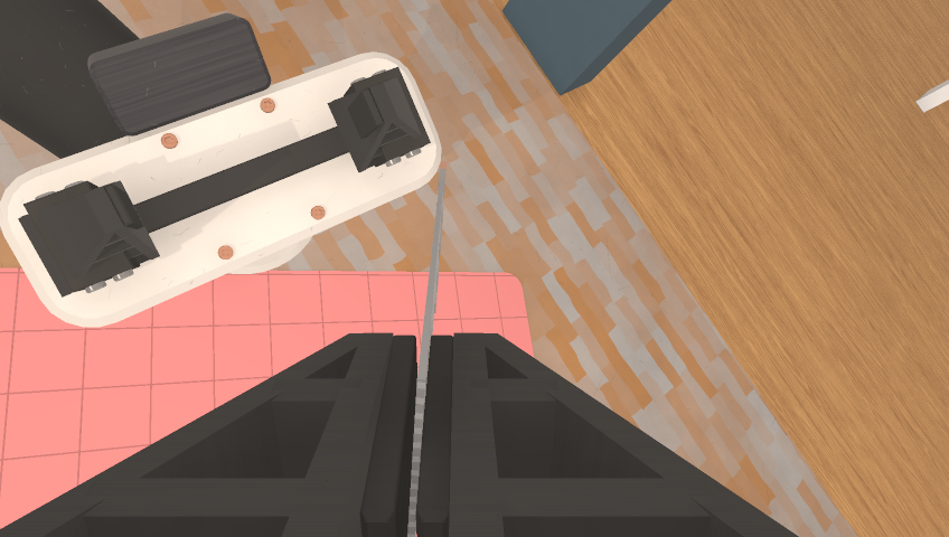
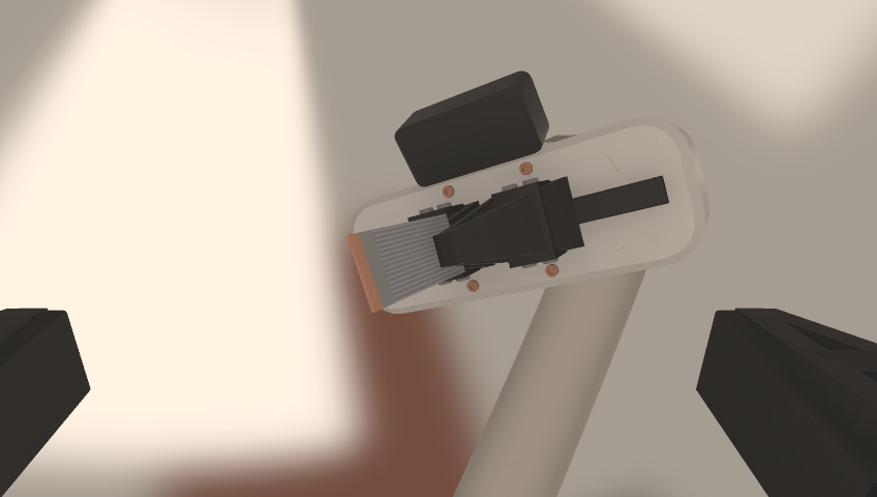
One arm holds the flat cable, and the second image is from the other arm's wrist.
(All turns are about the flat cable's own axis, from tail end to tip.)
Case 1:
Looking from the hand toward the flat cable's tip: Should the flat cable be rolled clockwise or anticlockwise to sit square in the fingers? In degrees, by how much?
anticlockwise, 5°
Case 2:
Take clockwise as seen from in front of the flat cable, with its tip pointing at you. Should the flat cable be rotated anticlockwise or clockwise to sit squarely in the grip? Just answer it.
clockwise
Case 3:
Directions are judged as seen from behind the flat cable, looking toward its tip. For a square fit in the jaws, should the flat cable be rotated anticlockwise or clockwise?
anticlockwise
